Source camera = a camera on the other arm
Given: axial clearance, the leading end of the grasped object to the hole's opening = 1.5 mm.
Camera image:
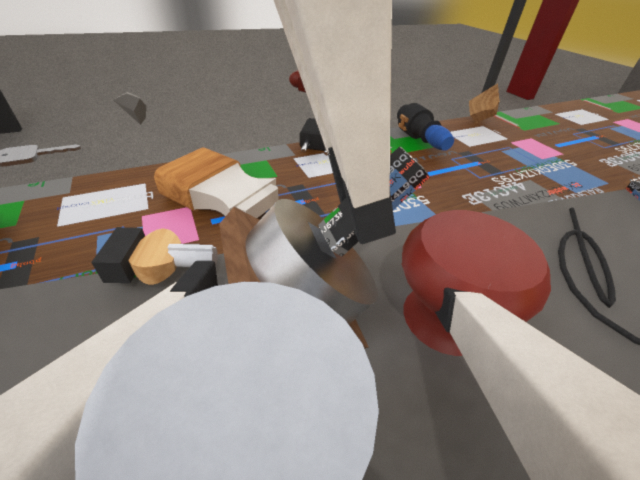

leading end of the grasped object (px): x=329, y=240
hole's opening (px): x=321, y=239
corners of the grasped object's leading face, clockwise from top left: x=317, y=225, x=327, y=231, x=341, y=257, x=331, y=251
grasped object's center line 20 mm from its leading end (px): x=362, y=209
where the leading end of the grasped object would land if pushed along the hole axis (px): x=327, y=243
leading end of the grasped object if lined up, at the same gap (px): x=324, y=237
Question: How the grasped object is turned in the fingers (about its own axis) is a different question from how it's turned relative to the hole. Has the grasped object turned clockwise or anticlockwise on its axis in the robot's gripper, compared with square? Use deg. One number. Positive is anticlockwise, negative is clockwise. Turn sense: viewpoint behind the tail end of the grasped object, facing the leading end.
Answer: 13
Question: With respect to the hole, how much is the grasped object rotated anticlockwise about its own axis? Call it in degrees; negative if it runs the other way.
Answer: 2
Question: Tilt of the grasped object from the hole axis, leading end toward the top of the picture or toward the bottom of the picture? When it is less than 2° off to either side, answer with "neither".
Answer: neither
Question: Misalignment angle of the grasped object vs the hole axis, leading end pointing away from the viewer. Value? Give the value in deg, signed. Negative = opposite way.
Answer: -2
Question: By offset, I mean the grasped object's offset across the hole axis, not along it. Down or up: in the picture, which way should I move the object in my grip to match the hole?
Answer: up
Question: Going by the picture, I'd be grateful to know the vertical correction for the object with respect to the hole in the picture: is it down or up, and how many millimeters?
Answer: Up, 2.7 mm
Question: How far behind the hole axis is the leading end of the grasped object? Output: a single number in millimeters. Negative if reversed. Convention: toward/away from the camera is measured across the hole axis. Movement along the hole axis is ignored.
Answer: 2.0
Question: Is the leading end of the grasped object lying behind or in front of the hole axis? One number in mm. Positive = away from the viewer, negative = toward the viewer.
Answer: 2.0
